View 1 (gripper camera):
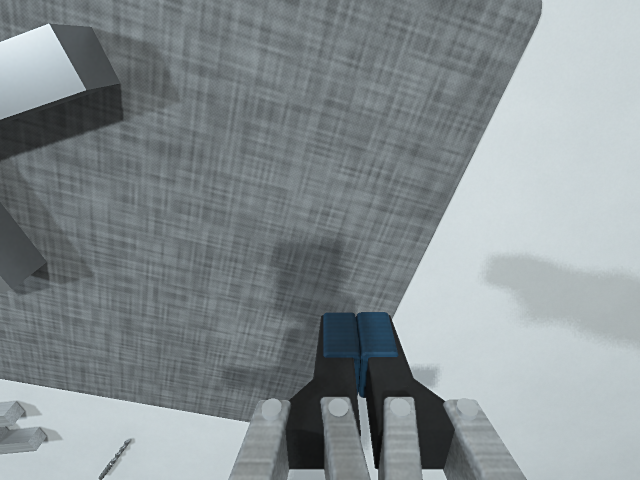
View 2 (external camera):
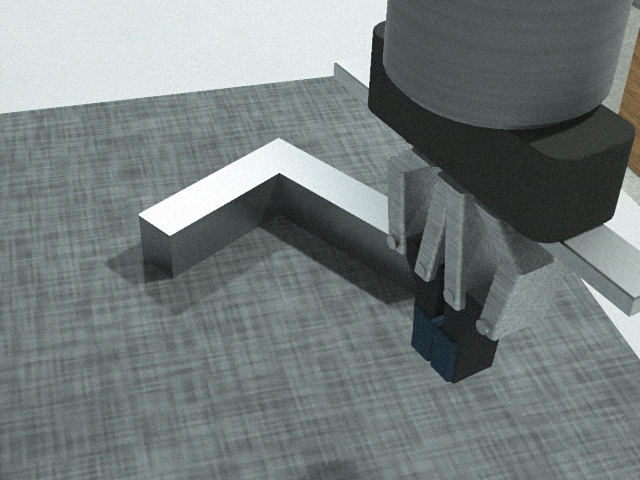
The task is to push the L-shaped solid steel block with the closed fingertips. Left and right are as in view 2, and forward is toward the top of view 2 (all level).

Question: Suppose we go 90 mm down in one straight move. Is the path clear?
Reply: No.
